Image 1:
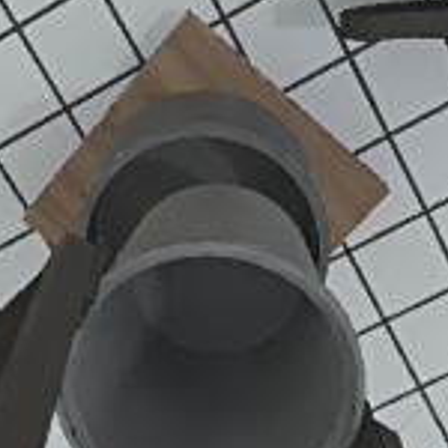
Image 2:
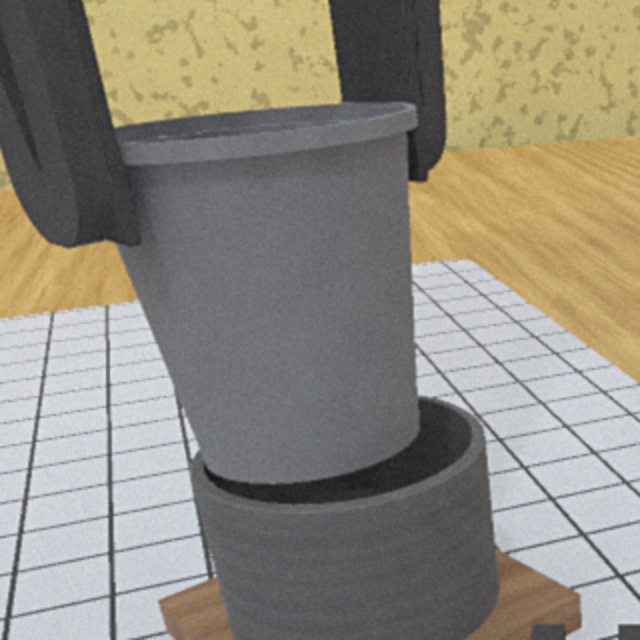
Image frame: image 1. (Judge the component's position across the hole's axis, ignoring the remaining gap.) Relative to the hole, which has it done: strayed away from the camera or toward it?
away
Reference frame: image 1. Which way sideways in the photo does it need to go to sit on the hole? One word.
left
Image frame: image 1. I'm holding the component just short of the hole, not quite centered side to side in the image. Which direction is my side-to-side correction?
Leftward.
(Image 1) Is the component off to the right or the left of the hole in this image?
The right
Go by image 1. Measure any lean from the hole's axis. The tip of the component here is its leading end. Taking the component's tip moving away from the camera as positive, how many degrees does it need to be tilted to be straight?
2.2°
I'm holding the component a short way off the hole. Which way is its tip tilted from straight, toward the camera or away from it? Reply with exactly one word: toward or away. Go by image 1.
toward
